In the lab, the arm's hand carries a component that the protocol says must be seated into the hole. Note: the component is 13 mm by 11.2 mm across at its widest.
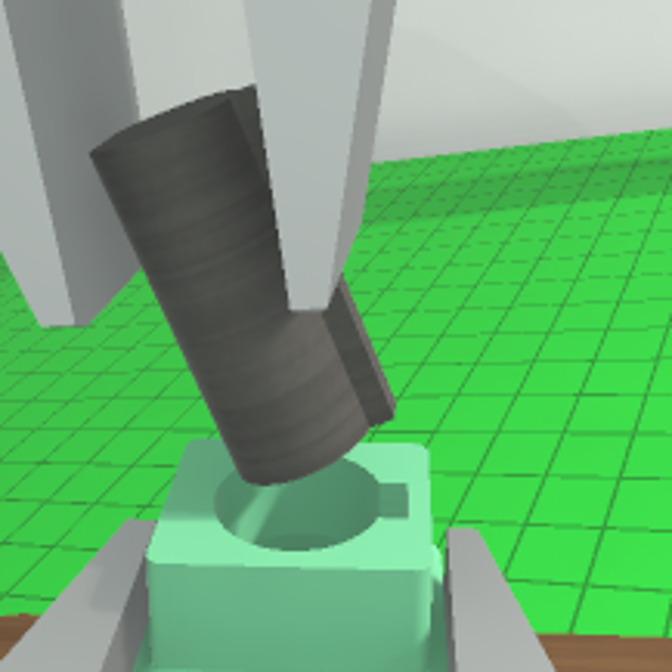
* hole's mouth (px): (299, 497)
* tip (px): (305, 440)
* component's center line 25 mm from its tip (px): (173, 145)
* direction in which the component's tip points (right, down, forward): [0.35, 0.90, 0.25]
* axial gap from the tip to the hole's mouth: 3 mm
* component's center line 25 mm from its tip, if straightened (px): (306, 126)
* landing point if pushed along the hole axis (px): (305, 475)

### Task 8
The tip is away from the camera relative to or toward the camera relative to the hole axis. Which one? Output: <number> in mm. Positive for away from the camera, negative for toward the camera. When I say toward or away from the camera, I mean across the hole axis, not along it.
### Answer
+3

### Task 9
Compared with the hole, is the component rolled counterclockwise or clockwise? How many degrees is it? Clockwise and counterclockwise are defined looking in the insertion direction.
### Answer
0°

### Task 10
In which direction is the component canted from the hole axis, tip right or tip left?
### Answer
right

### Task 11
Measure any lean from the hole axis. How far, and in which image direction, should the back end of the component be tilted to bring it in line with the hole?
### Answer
22° to the right

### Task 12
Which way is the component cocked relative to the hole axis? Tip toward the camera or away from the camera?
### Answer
toward

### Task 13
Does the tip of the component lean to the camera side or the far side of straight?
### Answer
It leans to the camera side, by 4°.
